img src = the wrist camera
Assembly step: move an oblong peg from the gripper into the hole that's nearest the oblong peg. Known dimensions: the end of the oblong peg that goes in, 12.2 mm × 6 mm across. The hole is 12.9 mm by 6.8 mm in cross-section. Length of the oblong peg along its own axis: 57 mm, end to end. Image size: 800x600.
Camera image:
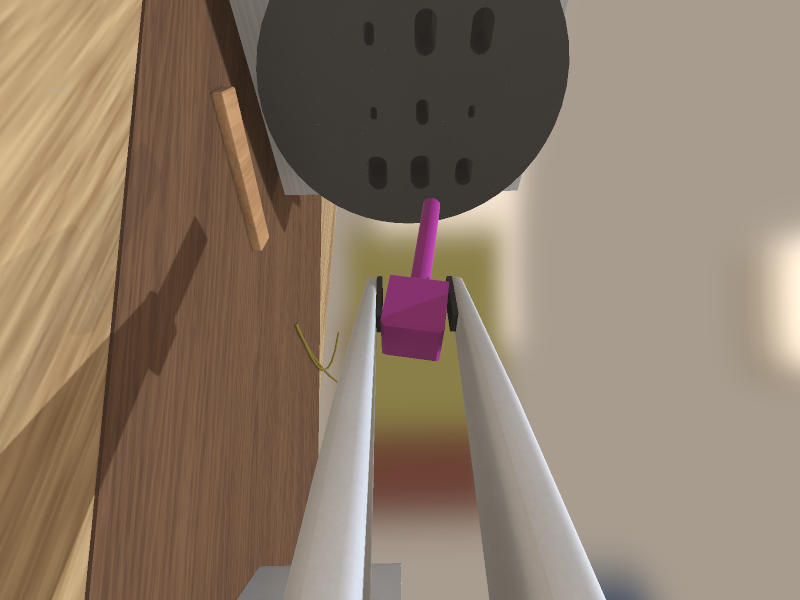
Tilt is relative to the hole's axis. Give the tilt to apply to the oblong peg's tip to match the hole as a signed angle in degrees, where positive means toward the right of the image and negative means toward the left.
-9°
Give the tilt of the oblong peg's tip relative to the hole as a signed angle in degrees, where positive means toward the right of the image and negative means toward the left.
+9°
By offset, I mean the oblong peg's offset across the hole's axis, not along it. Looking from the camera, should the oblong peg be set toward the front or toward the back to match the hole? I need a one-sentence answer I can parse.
It should be set toward the back.
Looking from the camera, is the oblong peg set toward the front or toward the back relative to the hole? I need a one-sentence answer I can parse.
It is set toward the front.
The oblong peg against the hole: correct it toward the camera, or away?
away
